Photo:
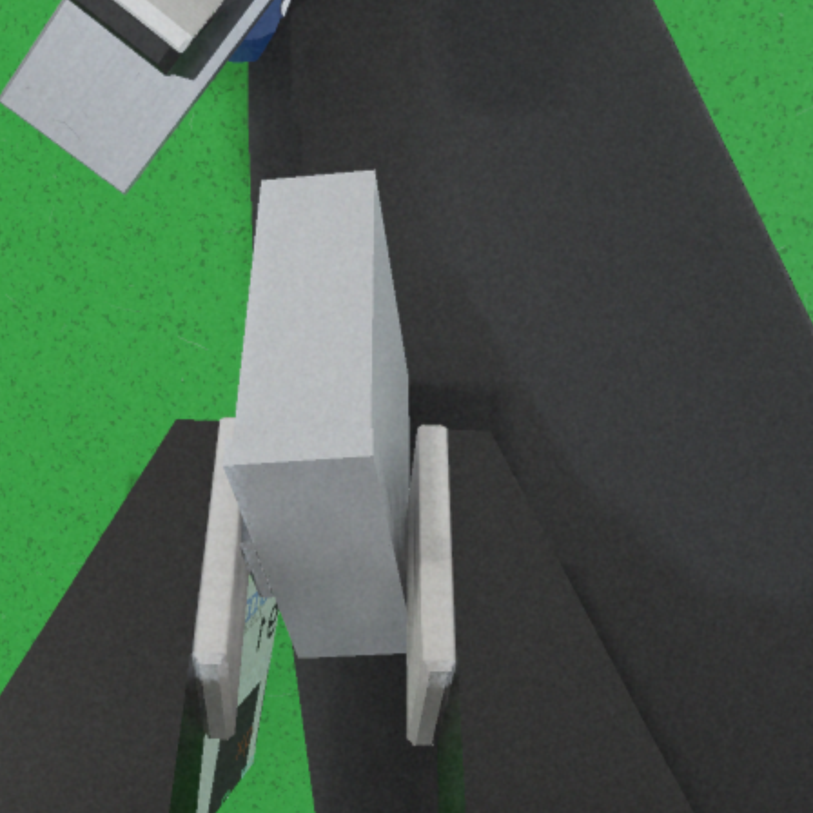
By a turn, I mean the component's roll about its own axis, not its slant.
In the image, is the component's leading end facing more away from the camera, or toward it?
away
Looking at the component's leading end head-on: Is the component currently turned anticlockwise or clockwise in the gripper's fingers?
clockwise
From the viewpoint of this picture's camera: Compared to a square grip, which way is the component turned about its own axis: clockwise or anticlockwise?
anticlockwise
